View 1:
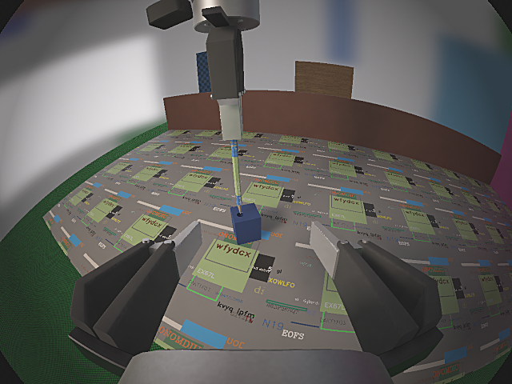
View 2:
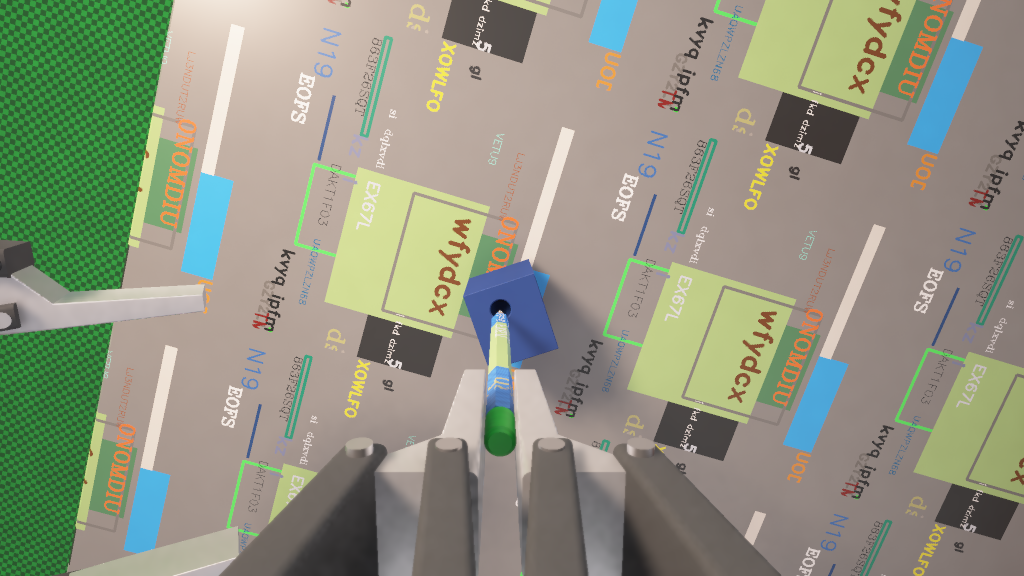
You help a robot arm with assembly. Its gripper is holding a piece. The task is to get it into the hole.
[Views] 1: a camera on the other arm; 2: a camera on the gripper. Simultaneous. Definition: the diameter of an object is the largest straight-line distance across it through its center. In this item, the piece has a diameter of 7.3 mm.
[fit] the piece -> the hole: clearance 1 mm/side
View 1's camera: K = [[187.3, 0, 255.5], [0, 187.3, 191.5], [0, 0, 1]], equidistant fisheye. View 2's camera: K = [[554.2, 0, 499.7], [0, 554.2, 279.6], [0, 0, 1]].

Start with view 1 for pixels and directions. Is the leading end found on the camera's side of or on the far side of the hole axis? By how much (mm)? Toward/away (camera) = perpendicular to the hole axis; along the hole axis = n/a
camera's side, 0.3 mm
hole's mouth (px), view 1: (240, 214)
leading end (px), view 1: (240, 213)
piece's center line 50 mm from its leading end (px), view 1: (237, 183)
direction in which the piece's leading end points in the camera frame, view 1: [0.02, 0.82, 0.58]
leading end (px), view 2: (500, 311)
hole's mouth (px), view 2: (500, 309)
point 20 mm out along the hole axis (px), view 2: (500, 320)
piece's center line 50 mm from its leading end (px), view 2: (500, 342)
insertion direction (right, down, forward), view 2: [0.00, -0.17, 0.99]
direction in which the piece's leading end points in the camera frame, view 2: [0.00, -0.17, 0.99]
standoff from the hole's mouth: 2.1 mm
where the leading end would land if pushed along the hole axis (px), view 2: (500, 310)
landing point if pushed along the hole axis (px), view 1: (240, 214)
